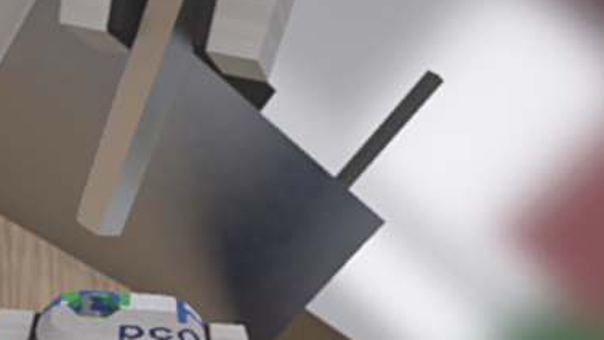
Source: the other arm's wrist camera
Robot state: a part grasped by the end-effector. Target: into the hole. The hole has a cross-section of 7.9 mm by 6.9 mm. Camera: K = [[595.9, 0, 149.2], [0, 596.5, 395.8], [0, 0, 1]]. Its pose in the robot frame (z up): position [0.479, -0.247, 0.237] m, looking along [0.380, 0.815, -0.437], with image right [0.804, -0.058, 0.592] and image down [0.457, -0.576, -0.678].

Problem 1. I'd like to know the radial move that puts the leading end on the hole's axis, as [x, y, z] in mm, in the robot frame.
[-0.2, -4.8, -0.1]
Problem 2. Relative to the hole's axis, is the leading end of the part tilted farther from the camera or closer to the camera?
farther
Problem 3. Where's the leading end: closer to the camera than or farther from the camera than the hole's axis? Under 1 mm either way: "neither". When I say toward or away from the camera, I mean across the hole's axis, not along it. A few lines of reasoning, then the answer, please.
Leading end at [98, 223], hole at [94, 306]
Gap along the axis ≈ 10.5 mm
Pushed straight in, it lands at [96, 291]
Its miss has a component of 14.5 px farther from the camera
Scale that way ≈ 3.01 px/mm
Offset = 14.5 / 3.01 = 4.8 mm
Answer: farther
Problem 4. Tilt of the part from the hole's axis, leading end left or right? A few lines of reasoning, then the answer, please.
Leading end at [98, 223]
20 mm back along its center line: [149, 81]
If it were straight, that would be at [104, 61]
The difference has a component of 45.6 px right
At about 8.37 px/mm, that's 45.6 / 8.37 = 5.4 mm
Its back end leans asin(5.4 / 20) = 16° that way, so its leading end points left
Answer: left
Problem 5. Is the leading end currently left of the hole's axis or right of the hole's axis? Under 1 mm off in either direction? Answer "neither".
neither
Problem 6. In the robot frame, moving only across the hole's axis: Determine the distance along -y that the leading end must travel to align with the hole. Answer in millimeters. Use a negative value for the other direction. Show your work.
Move right ≈ -0.2 mm, along [0.85, 0.00, 0.52]
Move farther from the camera ≈ -4.8 mm, along [0.00, 1.00, 0.00]
y: -0.2 × 0.0 + -4.8 × 1.0 = -4.8 mm
Answer: +4.8
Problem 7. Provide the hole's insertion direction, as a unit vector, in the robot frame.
[0.52, 0.00, -0.85]
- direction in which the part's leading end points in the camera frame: [-0.36, 0.64, 0.68]
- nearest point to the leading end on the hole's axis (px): [96, 235]
